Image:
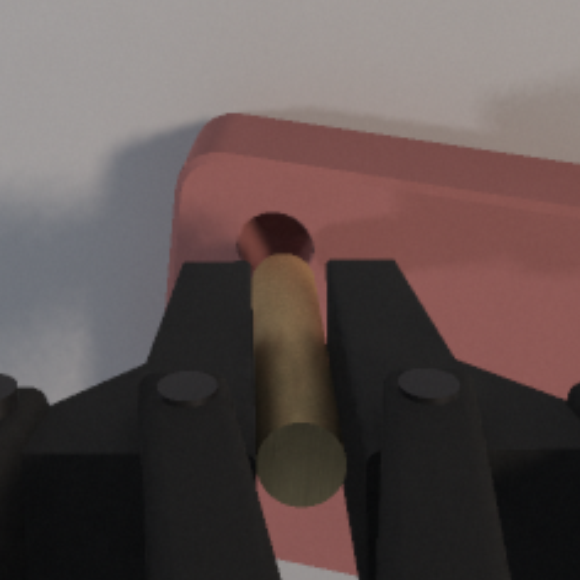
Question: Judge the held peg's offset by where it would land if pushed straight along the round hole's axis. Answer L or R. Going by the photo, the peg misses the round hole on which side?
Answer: R

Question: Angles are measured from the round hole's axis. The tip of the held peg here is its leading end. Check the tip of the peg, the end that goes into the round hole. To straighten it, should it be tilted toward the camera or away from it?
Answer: Toward the camera

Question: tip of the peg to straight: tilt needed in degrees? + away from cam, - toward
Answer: -10°

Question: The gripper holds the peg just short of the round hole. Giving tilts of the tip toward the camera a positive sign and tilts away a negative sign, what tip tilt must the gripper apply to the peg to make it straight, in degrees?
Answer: +10°

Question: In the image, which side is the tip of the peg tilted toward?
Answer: Left

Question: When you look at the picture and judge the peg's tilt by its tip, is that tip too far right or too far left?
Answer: The tip is too far left.

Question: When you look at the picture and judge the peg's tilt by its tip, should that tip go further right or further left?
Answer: The tip should go further right.
